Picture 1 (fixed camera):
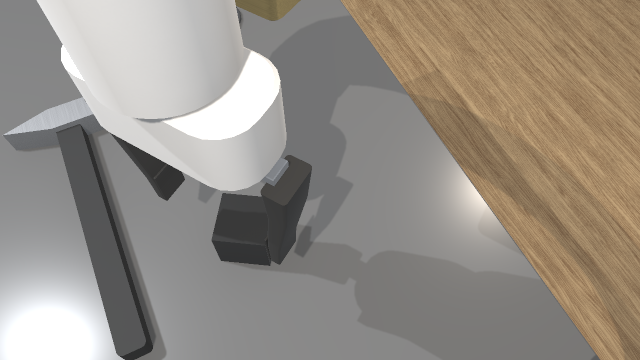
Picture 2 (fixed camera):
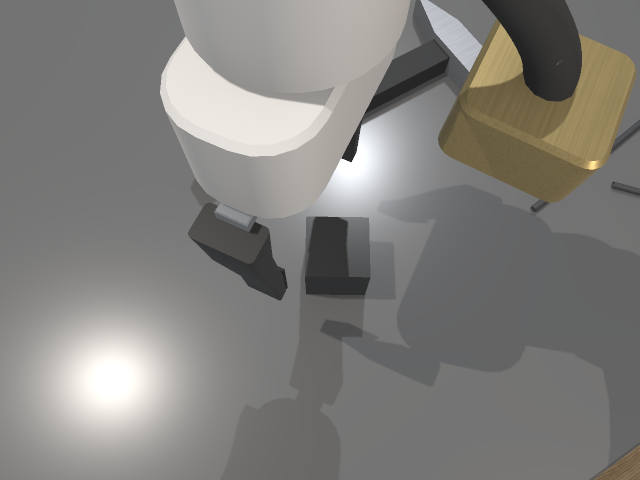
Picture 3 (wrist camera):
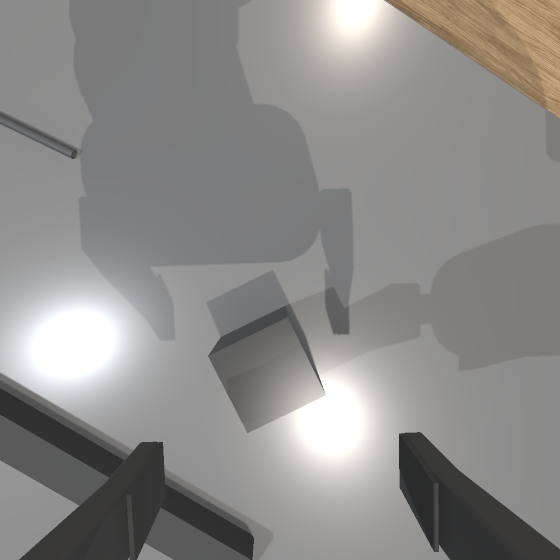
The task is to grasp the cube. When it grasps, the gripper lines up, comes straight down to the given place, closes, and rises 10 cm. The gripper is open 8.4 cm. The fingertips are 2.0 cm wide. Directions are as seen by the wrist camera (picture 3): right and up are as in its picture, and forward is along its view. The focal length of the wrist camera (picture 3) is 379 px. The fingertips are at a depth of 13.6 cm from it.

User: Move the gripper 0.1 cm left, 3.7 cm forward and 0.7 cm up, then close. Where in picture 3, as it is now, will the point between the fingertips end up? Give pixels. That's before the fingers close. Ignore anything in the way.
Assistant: (279, 408)

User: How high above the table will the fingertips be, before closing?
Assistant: 4.4 cm

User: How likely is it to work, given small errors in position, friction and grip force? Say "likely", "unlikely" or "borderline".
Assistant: unlikely

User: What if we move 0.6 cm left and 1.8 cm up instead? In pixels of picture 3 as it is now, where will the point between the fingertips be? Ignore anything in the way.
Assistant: (265, 415)

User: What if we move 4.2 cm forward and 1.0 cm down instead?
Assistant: (281, 441)

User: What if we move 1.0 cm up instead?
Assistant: (282, 436)
